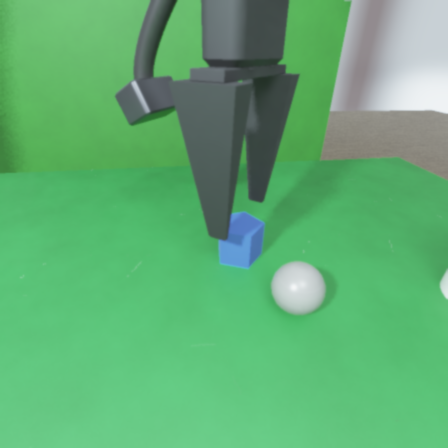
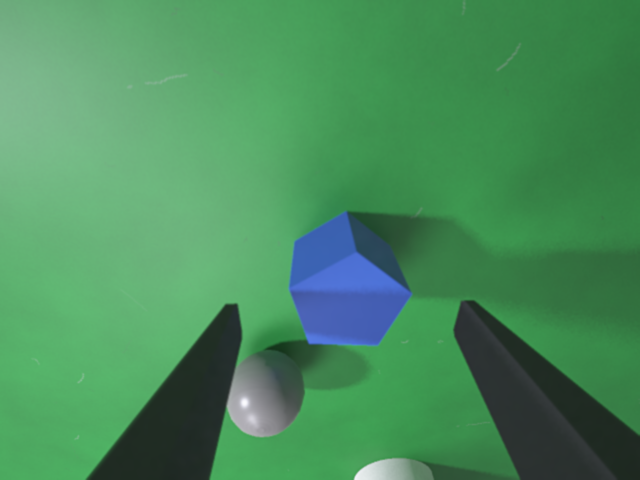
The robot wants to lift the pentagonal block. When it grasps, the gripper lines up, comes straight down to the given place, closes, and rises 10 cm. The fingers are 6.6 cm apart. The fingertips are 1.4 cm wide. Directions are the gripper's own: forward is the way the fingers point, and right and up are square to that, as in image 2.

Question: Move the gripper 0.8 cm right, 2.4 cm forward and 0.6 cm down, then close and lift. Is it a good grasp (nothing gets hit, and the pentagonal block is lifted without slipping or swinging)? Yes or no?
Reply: Yes
